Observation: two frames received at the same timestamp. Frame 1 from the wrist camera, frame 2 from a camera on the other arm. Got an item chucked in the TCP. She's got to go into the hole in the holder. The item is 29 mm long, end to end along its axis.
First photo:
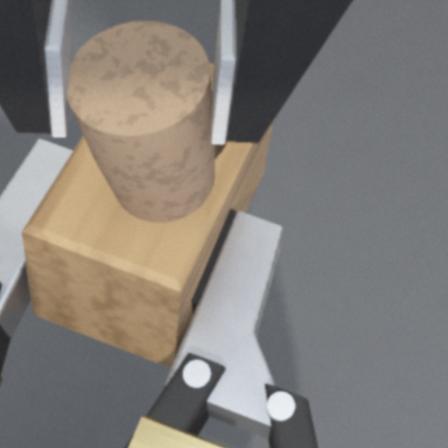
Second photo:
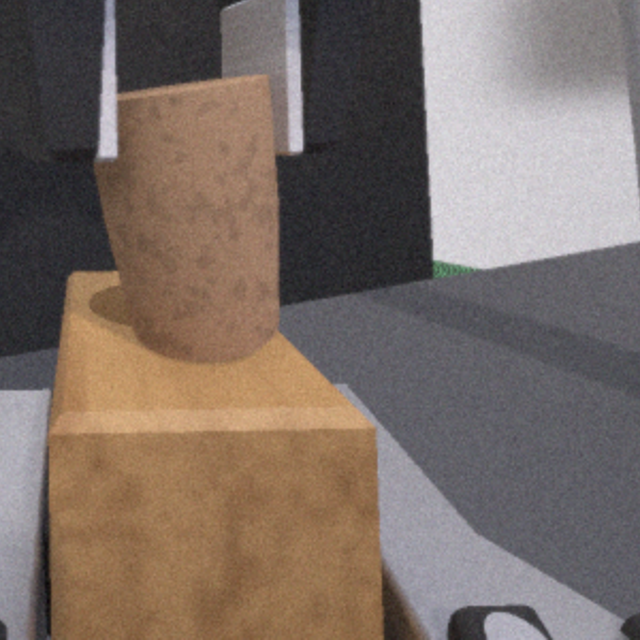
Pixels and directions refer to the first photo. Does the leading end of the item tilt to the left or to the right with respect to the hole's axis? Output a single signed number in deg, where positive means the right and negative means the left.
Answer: 9.6

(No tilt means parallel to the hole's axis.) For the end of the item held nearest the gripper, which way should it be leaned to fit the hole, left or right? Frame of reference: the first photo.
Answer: right

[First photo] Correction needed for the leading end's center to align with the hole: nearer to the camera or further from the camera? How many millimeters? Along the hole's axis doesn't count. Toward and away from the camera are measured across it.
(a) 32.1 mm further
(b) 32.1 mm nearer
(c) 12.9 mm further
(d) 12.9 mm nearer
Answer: c

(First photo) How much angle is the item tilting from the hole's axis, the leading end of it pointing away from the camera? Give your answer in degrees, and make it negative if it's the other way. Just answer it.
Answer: 3.8

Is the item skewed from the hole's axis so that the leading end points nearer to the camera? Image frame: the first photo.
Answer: no
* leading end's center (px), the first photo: (164,178)
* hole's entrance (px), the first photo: (172,127)
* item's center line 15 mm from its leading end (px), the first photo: (151,128)
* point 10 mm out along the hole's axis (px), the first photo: (174,91)
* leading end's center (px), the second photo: (203,319)
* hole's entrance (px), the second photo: (158,302)
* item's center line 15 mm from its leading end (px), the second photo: (187,202)
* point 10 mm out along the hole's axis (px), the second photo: (156,235)
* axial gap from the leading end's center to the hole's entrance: 1.9 mm
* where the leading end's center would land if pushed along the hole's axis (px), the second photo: (203,335)
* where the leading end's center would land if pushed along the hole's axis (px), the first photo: (163,184)

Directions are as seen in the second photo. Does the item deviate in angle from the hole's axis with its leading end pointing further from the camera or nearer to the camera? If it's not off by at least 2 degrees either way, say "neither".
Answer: further

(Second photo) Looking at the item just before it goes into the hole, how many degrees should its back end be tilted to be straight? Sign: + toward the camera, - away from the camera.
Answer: -8.2°

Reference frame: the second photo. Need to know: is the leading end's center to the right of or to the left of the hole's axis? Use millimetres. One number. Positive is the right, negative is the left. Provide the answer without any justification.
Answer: 5.9

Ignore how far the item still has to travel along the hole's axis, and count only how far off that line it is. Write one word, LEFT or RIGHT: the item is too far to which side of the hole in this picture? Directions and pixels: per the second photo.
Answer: RIGHT

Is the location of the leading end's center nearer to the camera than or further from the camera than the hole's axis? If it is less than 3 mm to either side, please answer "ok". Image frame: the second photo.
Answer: nearer

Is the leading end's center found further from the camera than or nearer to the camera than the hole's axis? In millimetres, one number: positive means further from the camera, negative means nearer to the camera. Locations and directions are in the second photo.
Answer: -11.5
